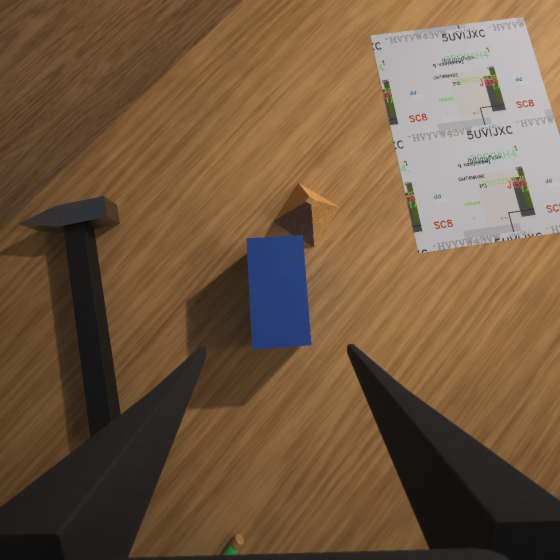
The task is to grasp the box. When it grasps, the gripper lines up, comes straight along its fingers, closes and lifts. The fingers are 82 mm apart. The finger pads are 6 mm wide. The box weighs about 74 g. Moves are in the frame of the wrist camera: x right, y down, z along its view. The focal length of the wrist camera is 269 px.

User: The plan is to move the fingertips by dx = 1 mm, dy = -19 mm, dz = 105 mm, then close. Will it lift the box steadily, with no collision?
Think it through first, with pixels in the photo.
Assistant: Open fingertips: [237, 302] and [321, 301]
Their height above the table: 47 mm
Way in: clear.
The fingers overlap it by 2 mm from their tips.
Width at the pads: 56 mm
Once gripped, the pads press on it head-on.
Weight: about 74 g
Center of mass: [278, 292]
The pads can hold that.
Answer: Yes

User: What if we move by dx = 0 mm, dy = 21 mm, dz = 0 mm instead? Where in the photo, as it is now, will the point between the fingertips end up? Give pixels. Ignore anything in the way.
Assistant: [277, 384]

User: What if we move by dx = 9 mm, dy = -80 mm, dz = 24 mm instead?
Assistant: [290, 221]

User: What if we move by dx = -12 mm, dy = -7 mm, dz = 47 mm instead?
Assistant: [262, 324]

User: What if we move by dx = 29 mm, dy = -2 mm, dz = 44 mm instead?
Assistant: [316, 331]
